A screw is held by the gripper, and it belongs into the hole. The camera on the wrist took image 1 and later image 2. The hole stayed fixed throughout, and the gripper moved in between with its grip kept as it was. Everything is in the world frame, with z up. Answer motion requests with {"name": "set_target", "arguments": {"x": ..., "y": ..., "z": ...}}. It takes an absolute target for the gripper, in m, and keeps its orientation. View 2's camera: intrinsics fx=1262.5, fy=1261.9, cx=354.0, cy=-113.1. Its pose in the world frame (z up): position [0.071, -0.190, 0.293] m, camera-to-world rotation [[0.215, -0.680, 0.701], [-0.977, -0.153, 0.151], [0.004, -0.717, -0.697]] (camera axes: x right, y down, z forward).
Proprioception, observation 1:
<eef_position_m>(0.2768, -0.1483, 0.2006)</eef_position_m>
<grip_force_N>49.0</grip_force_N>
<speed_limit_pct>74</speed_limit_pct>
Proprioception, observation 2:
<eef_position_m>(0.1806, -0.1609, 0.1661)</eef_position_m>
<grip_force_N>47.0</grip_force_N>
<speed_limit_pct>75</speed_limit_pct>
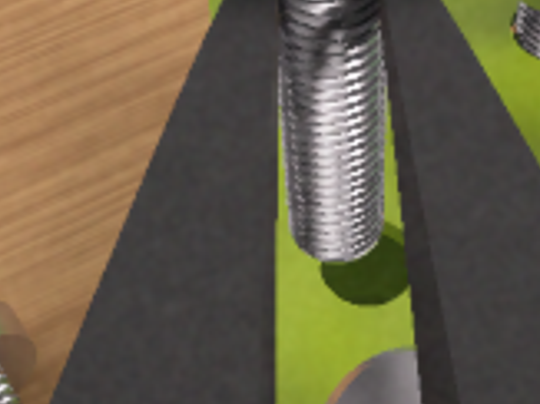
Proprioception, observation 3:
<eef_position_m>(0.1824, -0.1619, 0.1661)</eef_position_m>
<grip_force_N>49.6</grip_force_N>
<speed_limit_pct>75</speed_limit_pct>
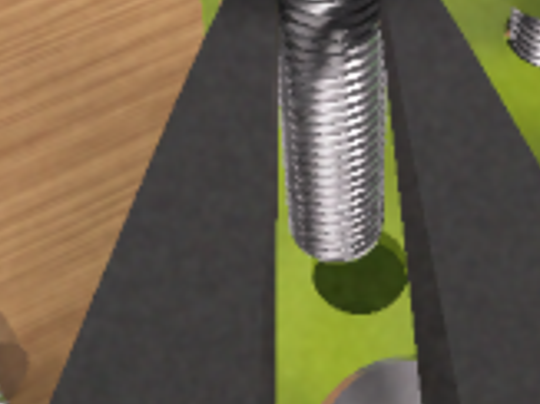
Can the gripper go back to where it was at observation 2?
{"name": "set_target", "arguments": {"x": 0.1806, "y": -0.1609, "z": 0.1661}}

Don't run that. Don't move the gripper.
{"name": "set_target", "arguments": {"x": 0.1824, "y": -0.1619, "z": 0.1661}}
